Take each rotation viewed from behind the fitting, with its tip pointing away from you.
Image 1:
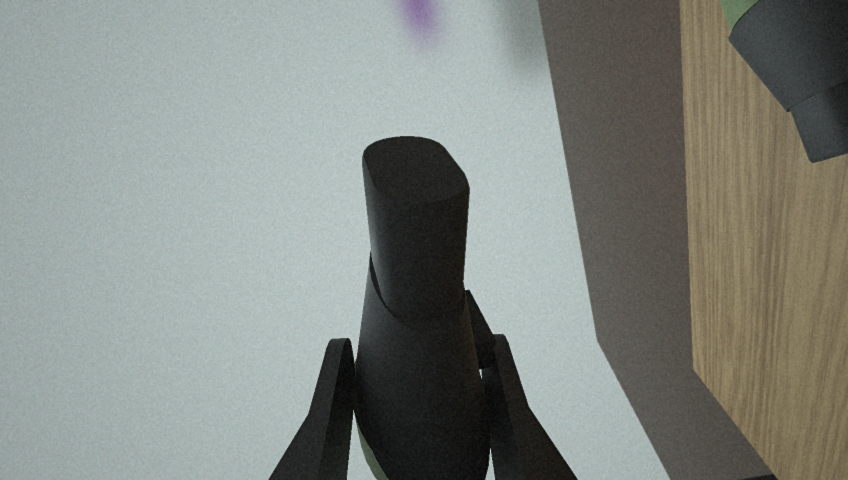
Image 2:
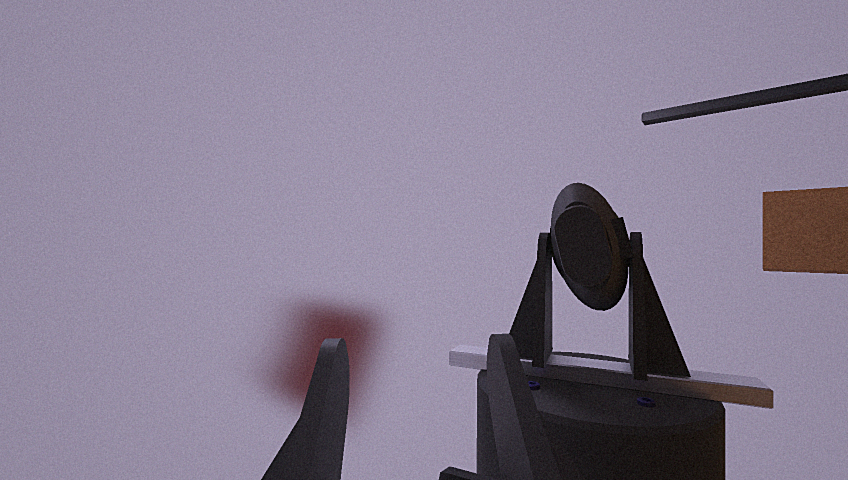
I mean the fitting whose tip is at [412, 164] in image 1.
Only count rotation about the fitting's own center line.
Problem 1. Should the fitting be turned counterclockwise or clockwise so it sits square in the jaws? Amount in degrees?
Counterclockwise, 13°
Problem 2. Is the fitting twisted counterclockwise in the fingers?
No
